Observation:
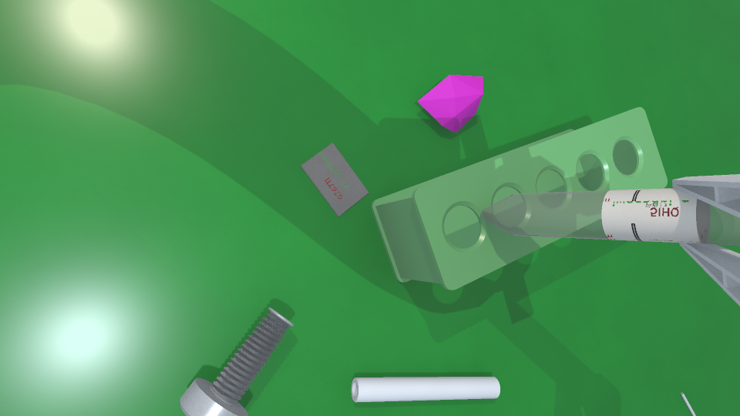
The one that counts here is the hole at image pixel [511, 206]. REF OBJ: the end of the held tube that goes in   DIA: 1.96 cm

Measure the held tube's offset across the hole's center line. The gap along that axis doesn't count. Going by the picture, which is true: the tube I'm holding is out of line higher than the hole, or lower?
lower

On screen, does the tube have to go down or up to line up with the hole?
Up

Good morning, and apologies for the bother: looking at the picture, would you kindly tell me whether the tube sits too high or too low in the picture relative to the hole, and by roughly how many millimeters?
Too low, by 2.1 mm

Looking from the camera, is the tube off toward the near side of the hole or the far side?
Near side

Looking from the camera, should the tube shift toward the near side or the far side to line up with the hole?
Far side

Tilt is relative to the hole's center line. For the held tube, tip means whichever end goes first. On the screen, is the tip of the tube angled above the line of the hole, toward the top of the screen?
Yes

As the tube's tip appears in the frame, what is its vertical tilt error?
Tip tilted up

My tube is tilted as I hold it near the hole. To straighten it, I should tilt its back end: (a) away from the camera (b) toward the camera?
b
